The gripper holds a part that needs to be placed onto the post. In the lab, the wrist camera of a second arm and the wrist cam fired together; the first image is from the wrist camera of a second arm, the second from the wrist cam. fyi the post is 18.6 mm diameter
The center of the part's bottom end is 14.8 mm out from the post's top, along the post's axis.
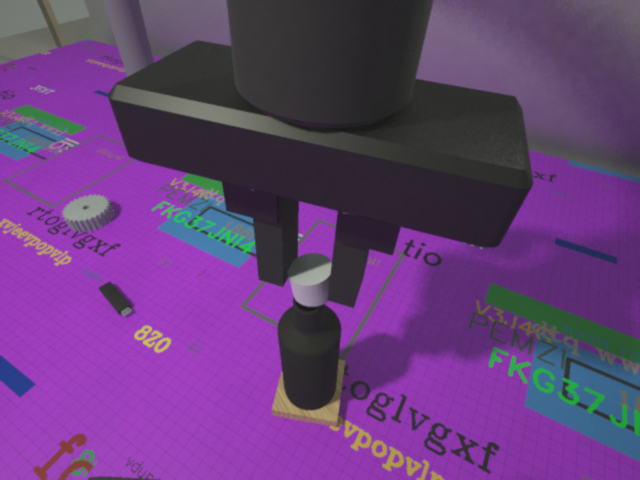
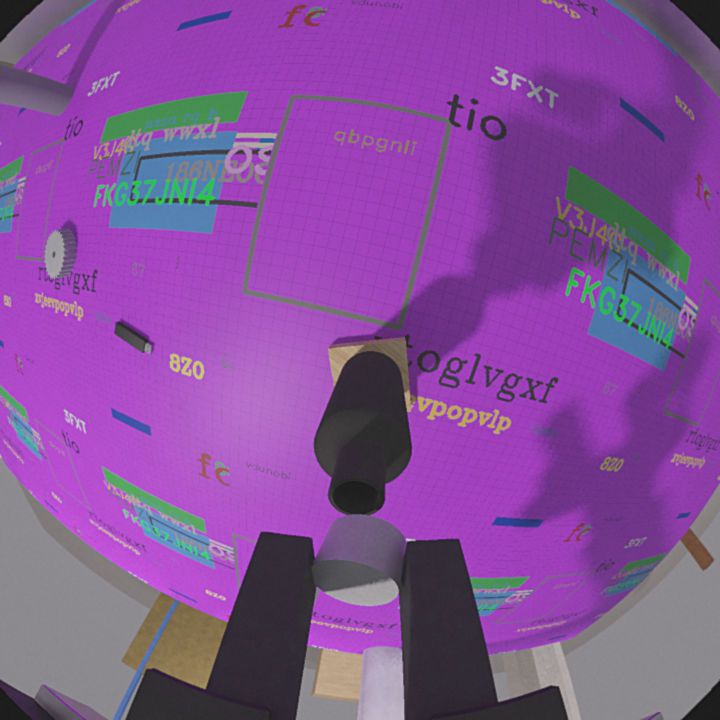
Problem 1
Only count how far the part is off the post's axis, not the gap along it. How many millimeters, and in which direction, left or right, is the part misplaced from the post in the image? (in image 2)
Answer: 4.5 mm, right

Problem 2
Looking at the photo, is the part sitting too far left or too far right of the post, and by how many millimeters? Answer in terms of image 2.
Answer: Too far right, 4.5 mm

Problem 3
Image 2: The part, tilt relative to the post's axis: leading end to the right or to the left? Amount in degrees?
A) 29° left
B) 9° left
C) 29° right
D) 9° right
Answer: D

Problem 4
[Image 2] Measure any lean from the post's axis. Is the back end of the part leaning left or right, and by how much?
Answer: Left, 9°

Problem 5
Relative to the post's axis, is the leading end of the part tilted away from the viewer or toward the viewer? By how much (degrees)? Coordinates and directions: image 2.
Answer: 0°

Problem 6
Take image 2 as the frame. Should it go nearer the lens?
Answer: Yes

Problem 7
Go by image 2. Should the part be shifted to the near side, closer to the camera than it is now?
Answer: Yes
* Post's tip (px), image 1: (309, 300)
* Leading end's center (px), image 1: (314, 289)
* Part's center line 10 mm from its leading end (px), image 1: (311, 276)
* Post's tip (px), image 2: (356, 498)
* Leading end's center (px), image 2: (366, 540)
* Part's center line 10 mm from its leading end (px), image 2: (358, 567)
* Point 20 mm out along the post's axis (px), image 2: (349, 547)
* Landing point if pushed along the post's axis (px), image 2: (369, 506)
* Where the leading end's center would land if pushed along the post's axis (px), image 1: (314, 306)

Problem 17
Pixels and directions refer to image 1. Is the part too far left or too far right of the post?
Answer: right

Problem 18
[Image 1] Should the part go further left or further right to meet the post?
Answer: left
